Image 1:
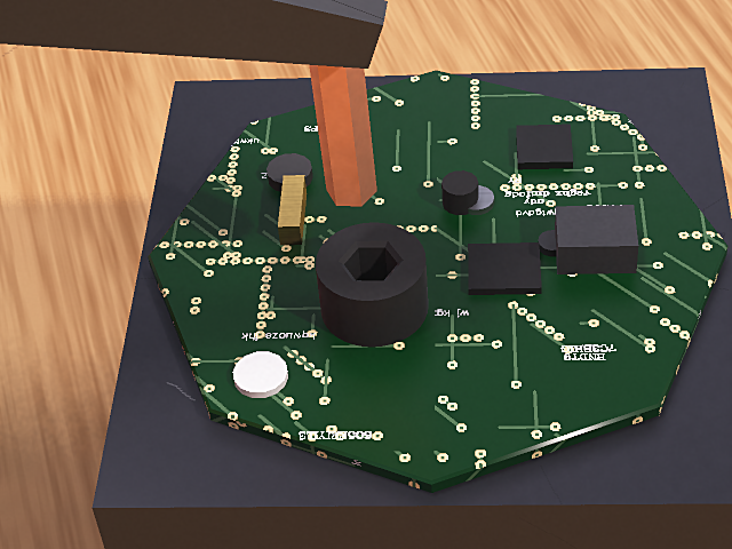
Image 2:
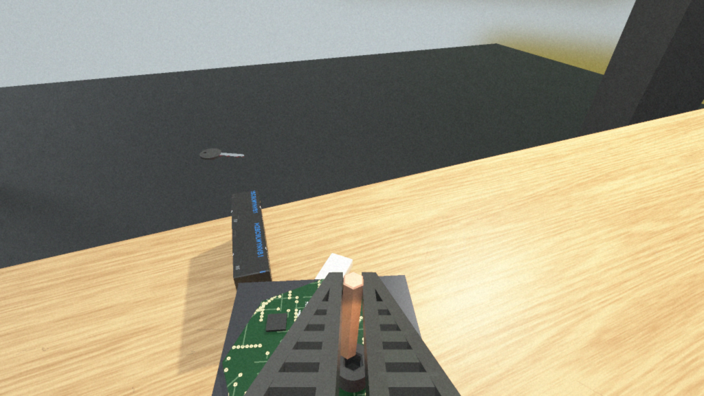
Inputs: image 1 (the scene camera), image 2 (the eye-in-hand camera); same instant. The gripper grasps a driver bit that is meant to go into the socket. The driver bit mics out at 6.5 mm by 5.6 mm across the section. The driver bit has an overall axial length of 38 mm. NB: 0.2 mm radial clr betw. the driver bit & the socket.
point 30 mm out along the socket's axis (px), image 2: (354, 310)
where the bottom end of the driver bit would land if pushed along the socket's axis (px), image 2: (347, 365)
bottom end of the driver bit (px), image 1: (351, 192)
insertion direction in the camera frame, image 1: [0.06, 0.70, 0.71]
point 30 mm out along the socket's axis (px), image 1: (354, 80)
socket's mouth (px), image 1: (370, 260)
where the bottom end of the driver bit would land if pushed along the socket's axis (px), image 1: (357, 248)
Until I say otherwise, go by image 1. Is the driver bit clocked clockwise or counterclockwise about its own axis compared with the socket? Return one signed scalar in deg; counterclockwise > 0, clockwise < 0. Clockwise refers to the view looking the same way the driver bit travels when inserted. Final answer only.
-5
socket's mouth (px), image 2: (352, 360)
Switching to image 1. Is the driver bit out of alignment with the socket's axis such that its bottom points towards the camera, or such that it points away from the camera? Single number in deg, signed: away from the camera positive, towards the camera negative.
2
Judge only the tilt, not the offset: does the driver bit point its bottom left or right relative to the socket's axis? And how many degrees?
right, 1 degree
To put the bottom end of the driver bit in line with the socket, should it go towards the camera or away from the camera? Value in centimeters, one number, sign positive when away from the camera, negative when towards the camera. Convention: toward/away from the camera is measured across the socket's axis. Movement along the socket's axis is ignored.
-0.2
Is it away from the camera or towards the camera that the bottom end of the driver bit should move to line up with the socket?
towards
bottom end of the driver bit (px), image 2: (347, 350)
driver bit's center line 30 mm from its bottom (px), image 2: (352, 296)
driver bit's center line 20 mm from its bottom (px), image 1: (337, 72)
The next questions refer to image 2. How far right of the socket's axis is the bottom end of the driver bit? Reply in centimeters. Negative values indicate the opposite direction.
-0.2
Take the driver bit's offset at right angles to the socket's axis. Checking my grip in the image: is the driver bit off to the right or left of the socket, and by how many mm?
Left, 2 mm
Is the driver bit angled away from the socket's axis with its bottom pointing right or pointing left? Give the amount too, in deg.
left, 2 degrees
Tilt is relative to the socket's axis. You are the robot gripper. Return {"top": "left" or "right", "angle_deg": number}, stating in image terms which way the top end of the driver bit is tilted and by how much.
{"top": "right", "angle_deg": 2}
